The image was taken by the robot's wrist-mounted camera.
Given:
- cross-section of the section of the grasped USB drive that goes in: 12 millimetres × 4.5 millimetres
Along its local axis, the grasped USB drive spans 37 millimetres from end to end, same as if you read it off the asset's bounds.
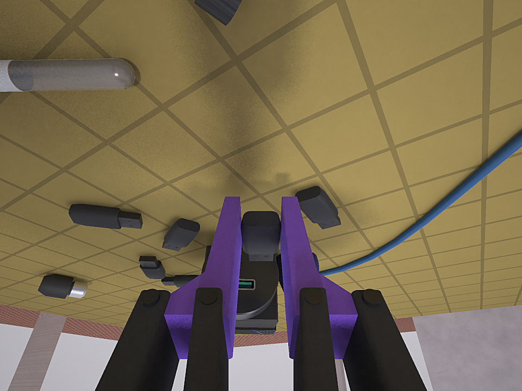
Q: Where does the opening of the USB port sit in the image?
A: (243, 284)

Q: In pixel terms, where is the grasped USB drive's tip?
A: (261, 257)

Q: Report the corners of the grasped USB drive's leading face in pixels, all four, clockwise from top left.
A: (249, 252), (272, 252), (273, 261), (248, 261)

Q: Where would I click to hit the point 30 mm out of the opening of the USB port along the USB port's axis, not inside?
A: (245, 265)

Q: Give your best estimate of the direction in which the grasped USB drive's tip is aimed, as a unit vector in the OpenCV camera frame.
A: [0.00, 0.58, 0.81]

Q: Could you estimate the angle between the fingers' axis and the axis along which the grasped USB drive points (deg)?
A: 70.8

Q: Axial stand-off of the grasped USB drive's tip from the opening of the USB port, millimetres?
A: 36.6 mm

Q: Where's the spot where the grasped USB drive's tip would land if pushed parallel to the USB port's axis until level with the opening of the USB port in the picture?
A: (256, 280)

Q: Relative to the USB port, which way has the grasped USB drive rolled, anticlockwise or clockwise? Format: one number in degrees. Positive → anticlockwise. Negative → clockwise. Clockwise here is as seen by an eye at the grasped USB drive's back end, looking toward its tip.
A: 0.0

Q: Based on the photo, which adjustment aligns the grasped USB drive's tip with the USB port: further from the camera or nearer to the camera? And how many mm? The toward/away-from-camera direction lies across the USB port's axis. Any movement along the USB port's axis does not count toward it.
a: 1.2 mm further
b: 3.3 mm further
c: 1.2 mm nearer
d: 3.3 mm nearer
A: d

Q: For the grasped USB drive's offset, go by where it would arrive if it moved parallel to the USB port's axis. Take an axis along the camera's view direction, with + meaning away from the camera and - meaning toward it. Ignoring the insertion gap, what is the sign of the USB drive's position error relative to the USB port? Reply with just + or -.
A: +

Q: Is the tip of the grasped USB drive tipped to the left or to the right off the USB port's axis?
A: Right

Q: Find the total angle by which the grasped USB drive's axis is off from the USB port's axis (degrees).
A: 4.7
